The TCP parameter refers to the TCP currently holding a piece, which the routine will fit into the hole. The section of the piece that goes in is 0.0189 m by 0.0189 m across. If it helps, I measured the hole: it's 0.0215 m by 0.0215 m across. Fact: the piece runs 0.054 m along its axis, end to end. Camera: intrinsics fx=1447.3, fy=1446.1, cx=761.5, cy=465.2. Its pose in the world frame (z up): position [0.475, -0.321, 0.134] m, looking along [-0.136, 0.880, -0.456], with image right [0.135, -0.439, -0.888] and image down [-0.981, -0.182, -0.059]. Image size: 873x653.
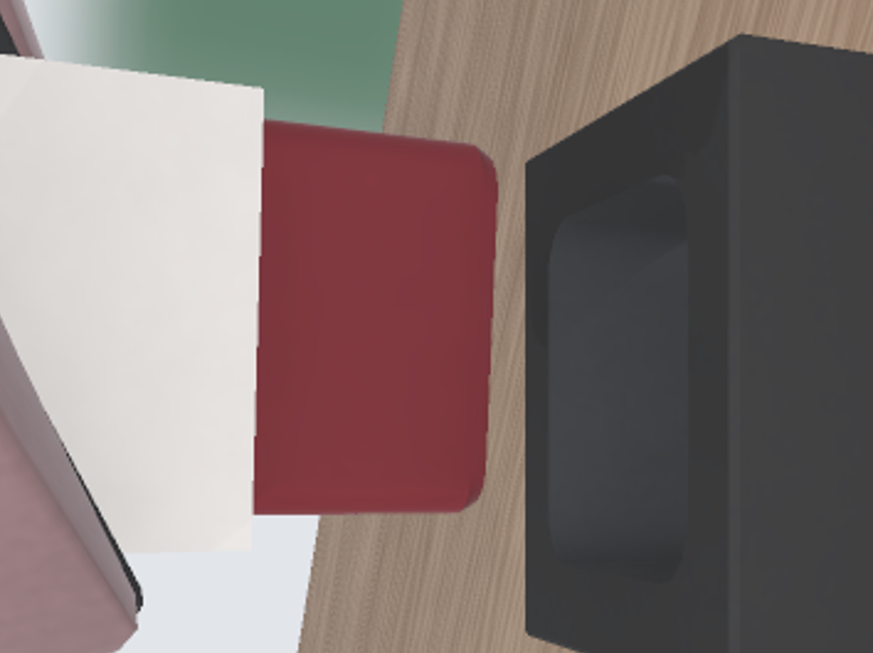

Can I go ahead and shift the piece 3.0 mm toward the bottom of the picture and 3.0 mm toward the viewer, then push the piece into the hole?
Not yet. Tilt the piece's rear end 3 degrees away from the viewer, pivoting on its leading end. Twist it 6 degrees anticlockwise, as seen from its rear end. Then make that move, and slide it straight in.

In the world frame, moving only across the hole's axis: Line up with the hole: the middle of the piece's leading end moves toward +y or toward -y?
-y

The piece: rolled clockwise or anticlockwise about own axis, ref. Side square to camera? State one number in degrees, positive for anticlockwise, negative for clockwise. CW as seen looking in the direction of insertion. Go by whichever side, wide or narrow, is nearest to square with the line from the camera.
-1

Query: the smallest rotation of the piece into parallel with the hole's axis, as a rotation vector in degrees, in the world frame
[-3, -1, 0]

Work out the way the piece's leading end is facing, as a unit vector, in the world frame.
[0.04, 0.06, -1.00]
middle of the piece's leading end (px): [438, 327]
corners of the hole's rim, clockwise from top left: [548, 225], [687, 162], [687, 588], [548, 563]
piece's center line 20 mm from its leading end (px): [38, 305]
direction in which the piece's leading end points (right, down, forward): [0.87, 0.01, 0.50]
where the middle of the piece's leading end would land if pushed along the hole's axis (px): [592, 334]
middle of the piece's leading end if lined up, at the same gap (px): [451, 381]
